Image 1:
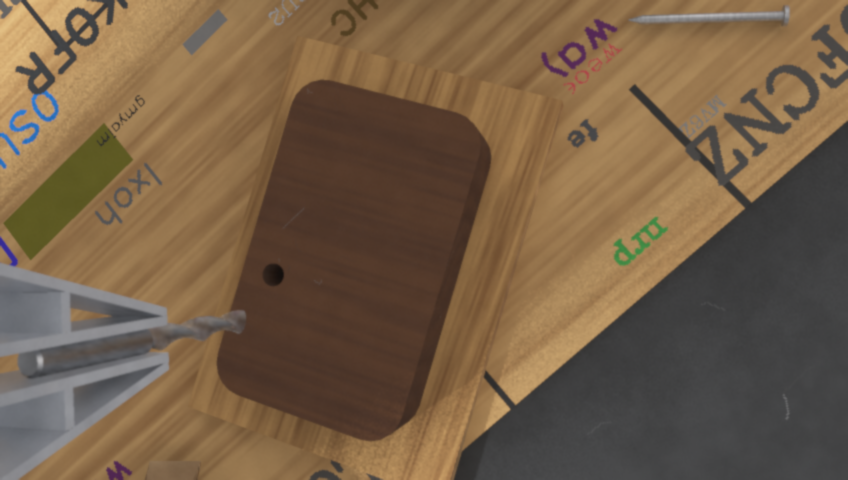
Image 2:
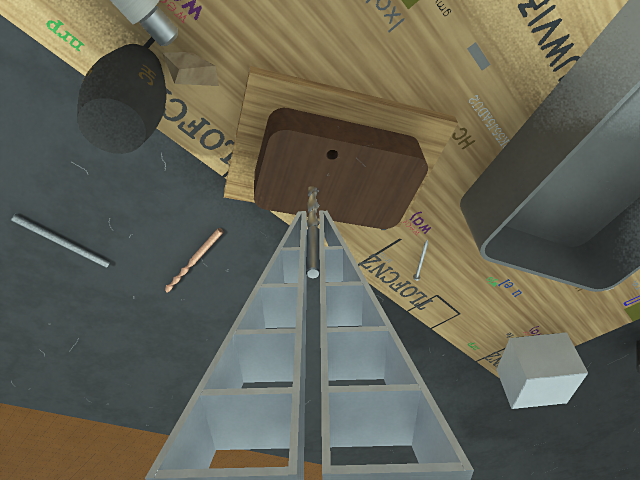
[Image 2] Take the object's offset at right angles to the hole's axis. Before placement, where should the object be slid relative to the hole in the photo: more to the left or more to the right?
It should be slid more to the right.
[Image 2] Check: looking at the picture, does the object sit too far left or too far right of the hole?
Too far left
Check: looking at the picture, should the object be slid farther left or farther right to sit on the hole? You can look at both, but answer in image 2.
Farther right
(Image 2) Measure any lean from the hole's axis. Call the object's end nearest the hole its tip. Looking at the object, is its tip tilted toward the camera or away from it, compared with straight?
away
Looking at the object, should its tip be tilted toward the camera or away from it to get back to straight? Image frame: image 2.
toward
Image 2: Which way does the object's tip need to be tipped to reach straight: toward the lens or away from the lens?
Toward the lens, by 9°.
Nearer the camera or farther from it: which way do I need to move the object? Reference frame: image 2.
Nearer the camera.
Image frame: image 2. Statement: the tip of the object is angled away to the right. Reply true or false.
true
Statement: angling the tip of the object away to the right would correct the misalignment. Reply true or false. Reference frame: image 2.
false
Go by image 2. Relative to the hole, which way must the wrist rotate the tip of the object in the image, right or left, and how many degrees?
Left, 3 degrees
